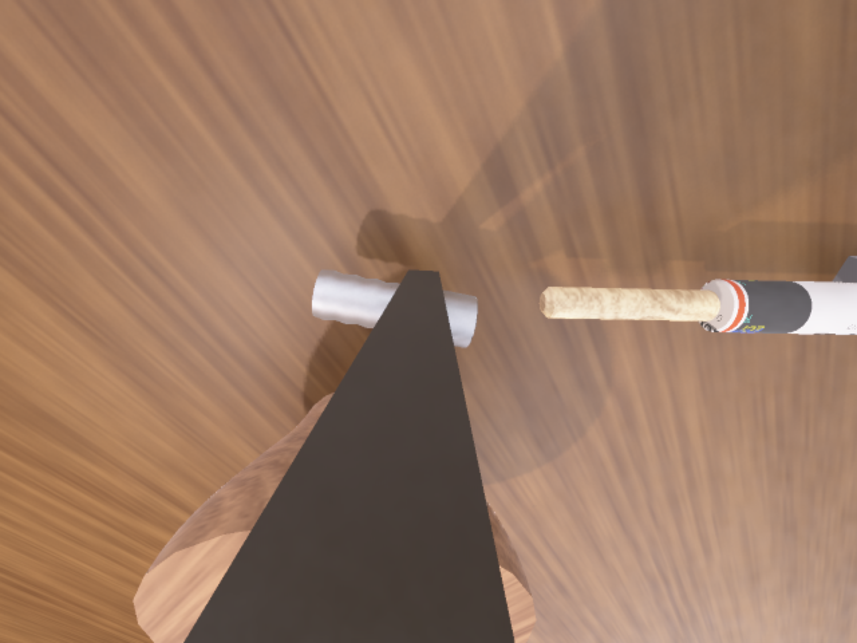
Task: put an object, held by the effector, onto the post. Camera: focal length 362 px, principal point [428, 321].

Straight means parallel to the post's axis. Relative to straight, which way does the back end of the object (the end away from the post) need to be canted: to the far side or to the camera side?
Far side
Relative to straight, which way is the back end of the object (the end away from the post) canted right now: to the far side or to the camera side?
Camera side
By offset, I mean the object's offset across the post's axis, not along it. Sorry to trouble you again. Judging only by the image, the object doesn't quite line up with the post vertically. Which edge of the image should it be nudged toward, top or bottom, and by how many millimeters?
Top, 6.3 mm
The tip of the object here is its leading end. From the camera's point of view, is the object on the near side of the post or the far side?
The far side.
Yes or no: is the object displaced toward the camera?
No
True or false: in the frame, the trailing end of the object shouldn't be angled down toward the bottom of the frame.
False
